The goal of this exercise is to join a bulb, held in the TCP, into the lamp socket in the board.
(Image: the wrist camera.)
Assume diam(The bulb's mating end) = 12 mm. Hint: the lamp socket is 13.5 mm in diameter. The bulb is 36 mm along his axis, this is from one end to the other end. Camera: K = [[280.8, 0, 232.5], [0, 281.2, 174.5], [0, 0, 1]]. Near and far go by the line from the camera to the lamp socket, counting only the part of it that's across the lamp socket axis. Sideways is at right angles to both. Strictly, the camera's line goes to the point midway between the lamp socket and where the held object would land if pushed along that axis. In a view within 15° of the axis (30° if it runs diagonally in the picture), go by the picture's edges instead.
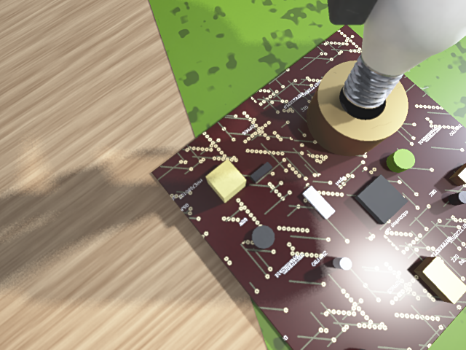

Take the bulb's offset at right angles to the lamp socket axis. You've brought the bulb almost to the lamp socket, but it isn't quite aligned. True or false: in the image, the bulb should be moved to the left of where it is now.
False

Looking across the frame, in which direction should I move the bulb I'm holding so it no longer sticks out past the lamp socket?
To the right.

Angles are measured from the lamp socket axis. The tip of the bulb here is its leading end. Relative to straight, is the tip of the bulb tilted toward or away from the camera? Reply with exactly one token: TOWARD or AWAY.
TOWARD

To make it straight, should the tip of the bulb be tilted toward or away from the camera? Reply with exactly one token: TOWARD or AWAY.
AWAY

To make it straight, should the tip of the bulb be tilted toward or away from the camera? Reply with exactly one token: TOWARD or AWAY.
AWAY
